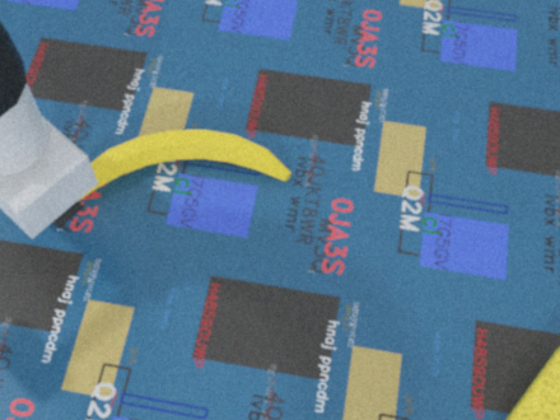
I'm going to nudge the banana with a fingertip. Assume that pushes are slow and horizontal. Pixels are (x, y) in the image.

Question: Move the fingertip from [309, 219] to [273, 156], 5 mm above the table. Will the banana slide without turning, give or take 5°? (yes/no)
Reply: no
